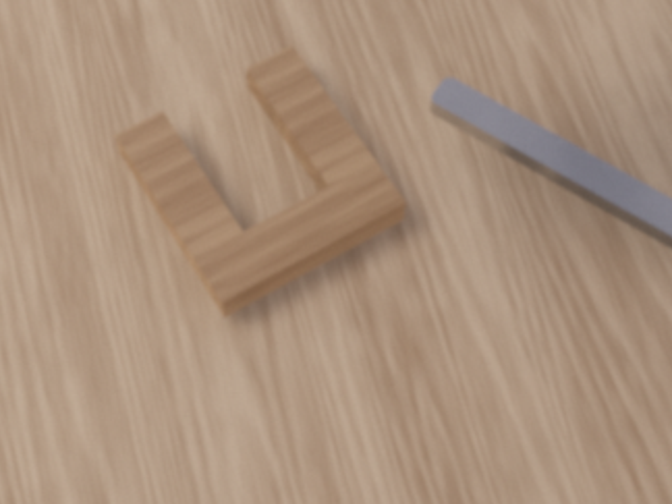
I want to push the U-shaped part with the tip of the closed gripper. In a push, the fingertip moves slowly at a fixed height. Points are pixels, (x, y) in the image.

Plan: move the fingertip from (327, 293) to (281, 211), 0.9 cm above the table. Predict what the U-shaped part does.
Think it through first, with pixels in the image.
In the image, it goes mostly up.
The center of mass is at (266, 188).
The push's line passes through the center of mass.
Pushing up, through the center of mass, slides it with almost no turn.
Answer: It slides along with almost no turn.
